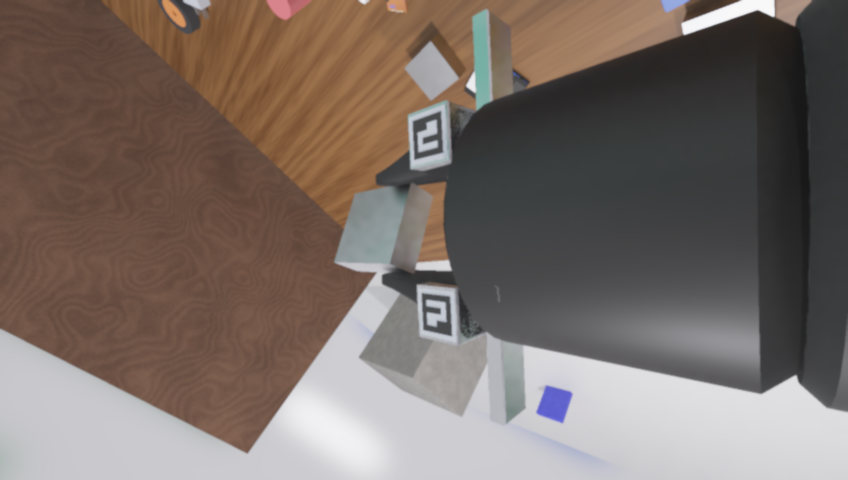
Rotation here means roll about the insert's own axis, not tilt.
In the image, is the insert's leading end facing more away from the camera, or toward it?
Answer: away

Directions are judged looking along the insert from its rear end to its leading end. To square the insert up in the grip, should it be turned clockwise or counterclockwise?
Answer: counterclockwise

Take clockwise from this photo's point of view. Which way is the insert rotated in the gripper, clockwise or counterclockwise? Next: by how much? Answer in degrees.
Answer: clockwise, 24°

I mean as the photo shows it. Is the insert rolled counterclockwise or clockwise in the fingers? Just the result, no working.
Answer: clockwise
